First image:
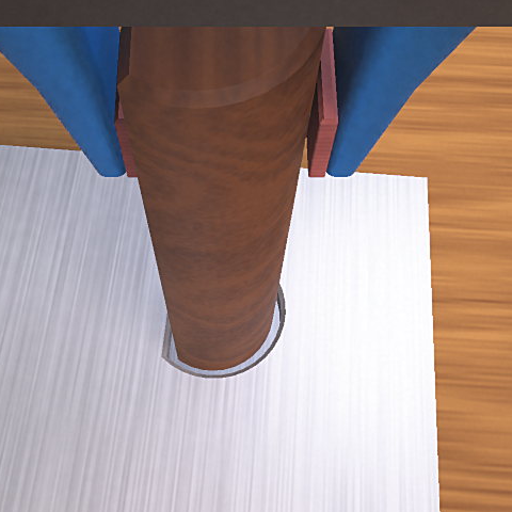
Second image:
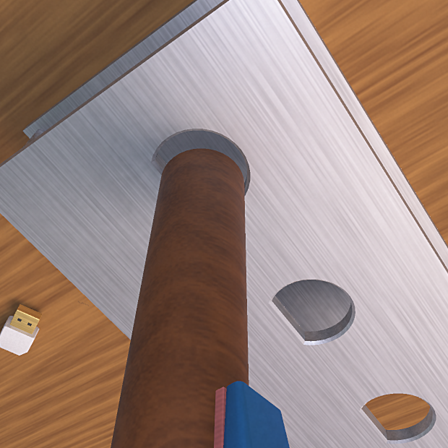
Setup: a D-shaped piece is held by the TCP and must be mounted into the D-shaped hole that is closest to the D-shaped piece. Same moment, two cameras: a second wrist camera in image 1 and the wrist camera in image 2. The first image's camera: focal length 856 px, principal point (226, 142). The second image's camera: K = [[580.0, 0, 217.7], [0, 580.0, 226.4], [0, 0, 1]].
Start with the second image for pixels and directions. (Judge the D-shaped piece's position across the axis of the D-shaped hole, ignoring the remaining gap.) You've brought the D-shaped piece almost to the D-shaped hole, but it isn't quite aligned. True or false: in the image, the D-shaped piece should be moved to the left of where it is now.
True
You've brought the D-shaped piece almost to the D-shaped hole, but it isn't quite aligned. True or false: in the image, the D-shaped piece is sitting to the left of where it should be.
False
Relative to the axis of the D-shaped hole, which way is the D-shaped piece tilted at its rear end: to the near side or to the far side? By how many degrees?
3° to the far side
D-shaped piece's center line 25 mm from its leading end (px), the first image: (211, 275)
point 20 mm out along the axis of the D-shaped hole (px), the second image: (191, 208)
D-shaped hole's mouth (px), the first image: (214, 307)
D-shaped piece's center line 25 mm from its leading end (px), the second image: (198, 232)
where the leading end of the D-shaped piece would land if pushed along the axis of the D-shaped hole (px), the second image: (203, 179)
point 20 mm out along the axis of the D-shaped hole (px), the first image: (212, 271)
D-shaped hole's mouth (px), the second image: (199, 175)
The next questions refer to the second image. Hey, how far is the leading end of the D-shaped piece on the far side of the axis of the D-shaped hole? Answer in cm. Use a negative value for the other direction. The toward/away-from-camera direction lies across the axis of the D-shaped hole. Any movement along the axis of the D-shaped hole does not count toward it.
0.12
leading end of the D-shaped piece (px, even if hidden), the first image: (213, 311)
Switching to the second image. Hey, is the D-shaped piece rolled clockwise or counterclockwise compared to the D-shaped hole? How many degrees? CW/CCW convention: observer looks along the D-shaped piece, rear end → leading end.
5° counterclockwise
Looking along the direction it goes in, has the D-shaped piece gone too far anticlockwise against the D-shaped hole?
Yes
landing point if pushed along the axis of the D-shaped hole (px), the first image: (213, 315)
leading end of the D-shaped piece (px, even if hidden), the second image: (202, 182)
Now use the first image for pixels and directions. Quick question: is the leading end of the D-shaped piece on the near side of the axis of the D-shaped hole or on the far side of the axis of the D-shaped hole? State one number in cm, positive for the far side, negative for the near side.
-0.18
